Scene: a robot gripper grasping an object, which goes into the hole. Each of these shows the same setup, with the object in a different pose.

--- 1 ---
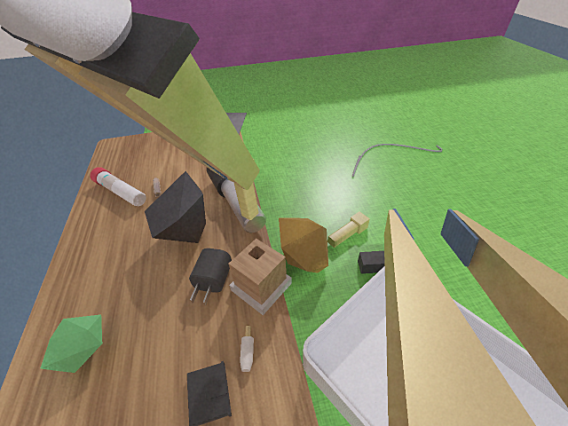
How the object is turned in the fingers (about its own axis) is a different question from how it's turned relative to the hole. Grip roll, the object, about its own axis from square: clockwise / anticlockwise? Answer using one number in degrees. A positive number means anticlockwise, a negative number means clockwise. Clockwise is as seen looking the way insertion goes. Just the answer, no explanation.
0
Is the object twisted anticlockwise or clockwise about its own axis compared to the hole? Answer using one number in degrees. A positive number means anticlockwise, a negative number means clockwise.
0
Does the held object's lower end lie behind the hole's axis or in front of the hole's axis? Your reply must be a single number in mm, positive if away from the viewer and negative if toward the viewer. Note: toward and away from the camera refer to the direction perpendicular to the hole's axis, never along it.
8.3
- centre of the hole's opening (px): (256, 252)

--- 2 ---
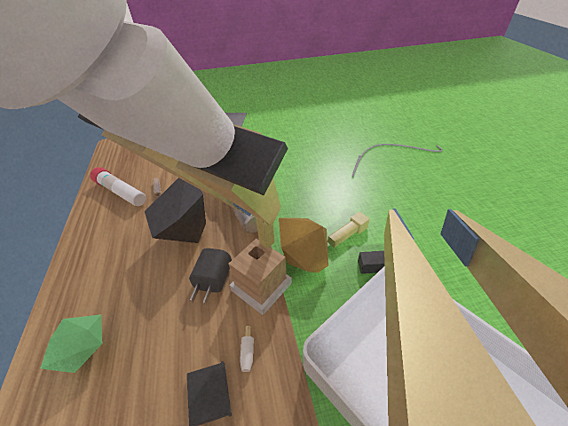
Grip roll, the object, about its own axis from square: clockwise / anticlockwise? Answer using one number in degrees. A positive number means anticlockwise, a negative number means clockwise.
-14
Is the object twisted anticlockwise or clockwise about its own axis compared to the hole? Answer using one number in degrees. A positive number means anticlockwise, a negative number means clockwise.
-7
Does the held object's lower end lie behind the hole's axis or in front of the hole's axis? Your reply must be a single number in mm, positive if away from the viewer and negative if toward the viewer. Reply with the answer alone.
9.6
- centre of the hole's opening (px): (256, 252)
